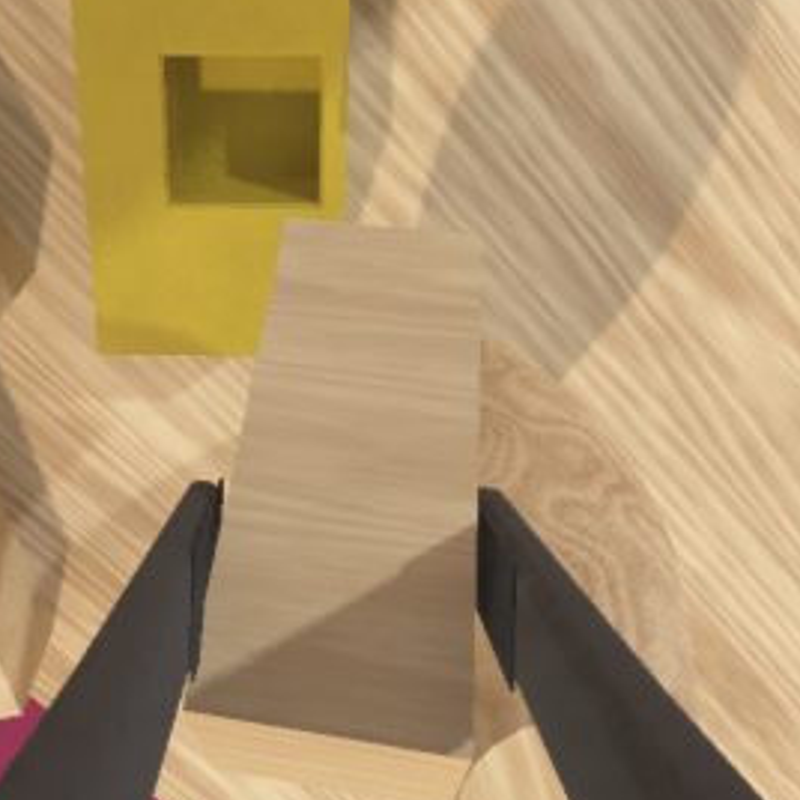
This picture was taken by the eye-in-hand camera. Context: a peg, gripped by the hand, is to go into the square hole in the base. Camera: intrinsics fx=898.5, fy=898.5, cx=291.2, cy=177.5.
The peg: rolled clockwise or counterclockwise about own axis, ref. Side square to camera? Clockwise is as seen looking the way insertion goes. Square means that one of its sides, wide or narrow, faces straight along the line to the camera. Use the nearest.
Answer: Counterclockwise

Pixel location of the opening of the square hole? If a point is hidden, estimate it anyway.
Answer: (243, 132)

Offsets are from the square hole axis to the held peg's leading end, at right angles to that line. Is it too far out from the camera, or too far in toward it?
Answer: Too far out from the camera, 19 mm.

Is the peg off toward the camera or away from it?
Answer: away

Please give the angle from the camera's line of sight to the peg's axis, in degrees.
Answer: 54°

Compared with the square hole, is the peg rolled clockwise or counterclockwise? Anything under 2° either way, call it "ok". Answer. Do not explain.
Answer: ok

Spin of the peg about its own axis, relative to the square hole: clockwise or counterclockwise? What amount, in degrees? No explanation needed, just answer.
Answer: 0°

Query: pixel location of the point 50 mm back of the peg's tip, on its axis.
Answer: (352, 530)

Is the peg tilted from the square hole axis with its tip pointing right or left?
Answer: Right

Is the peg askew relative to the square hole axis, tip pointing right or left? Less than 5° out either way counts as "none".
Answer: Right

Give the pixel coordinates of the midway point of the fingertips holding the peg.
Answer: (343, 530)

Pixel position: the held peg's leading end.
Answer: (380, 284)

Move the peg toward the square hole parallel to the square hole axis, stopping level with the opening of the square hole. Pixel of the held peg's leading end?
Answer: (369, 211)

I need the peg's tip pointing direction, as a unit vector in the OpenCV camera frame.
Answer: [0.16, -0.73, 0.67]

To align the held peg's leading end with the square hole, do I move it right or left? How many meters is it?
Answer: Left, 0.031 m

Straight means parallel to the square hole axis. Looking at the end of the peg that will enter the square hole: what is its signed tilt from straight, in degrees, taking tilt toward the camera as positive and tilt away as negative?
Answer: 29°

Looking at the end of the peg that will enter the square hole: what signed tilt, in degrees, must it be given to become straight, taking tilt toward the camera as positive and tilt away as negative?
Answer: -29°

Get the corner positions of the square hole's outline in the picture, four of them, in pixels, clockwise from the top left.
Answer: (162, 55), (320, 56), (319, 205), (169, 203)
